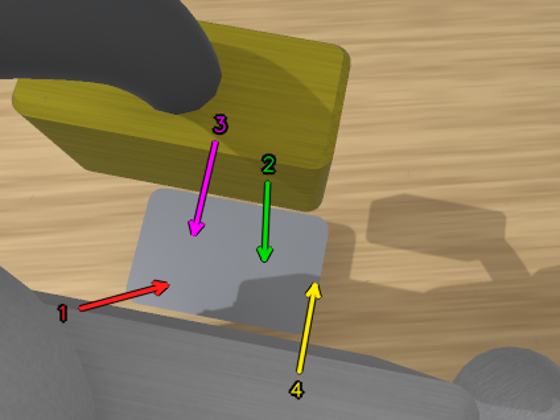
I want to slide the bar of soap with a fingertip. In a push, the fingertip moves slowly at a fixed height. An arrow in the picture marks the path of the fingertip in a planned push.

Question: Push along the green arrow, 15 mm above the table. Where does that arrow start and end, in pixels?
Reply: From (267, 183) to (264, 259)

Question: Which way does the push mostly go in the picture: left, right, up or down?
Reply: down

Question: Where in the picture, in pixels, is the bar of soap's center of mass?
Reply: (232, 263)

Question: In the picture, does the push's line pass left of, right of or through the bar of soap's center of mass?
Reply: Right of it

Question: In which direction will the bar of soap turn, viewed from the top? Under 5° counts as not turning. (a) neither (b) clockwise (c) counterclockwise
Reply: b
